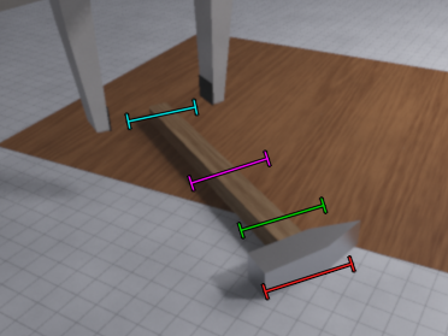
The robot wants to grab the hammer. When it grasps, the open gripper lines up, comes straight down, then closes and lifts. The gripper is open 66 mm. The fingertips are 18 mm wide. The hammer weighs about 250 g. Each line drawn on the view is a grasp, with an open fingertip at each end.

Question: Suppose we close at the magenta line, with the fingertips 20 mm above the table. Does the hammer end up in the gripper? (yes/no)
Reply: no
